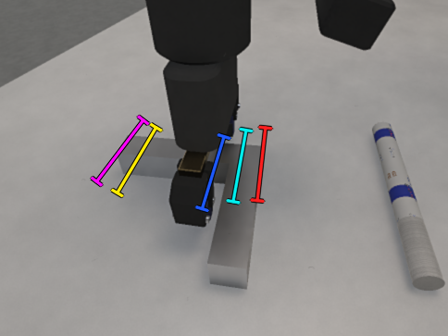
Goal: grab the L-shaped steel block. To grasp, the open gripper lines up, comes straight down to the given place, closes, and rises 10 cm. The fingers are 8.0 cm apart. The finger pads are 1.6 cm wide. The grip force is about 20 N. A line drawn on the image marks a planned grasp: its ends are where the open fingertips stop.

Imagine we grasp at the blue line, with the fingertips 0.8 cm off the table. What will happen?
It's held firmly, and lifts cleanly.
